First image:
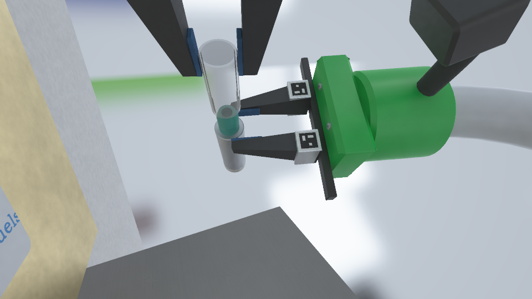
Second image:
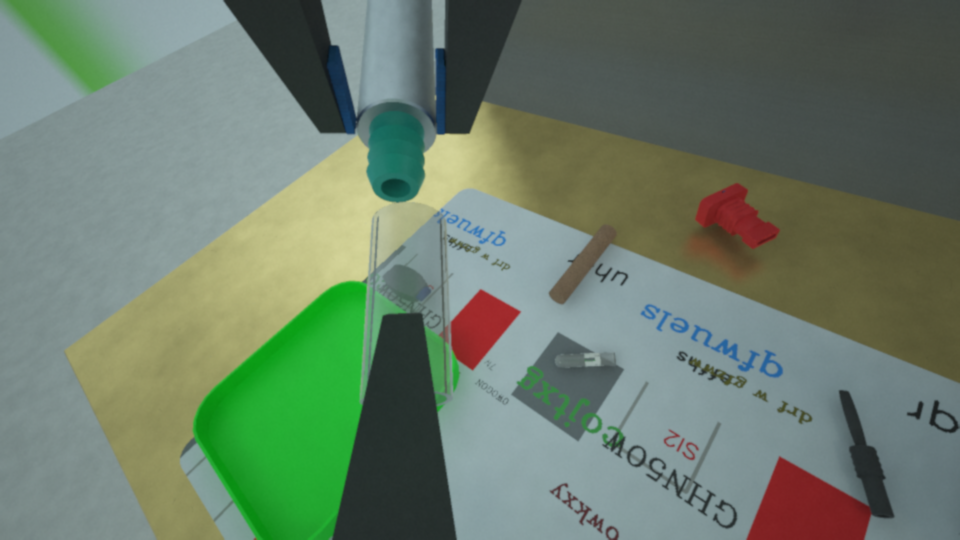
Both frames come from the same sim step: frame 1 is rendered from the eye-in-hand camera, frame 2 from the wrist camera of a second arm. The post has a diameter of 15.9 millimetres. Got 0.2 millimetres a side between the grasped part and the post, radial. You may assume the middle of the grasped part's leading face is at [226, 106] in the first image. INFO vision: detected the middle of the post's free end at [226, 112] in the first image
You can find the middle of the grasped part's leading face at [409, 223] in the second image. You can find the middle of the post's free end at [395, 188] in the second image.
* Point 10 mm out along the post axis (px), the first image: [225, 103]
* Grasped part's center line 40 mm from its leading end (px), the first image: [218, 58]
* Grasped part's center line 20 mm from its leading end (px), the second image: [408, 295]
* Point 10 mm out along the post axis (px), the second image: [395, 219]
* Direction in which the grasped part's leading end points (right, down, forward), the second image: [-0.07, -0.88, 0.47]
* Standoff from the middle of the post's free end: 12 mm
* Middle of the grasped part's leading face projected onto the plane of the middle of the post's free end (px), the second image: [409, 187]
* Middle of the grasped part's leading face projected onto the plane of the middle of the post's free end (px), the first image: [227, 116]
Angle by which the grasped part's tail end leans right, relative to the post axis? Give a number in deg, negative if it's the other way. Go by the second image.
0
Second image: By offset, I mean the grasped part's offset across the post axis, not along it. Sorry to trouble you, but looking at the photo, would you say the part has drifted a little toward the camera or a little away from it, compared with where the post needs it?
toward
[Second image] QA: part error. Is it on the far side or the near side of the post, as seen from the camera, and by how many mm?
Near side, 1 mm
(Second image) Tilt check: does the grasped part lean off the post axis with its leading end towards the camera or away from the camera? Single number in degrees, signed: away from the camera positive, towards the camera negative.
0
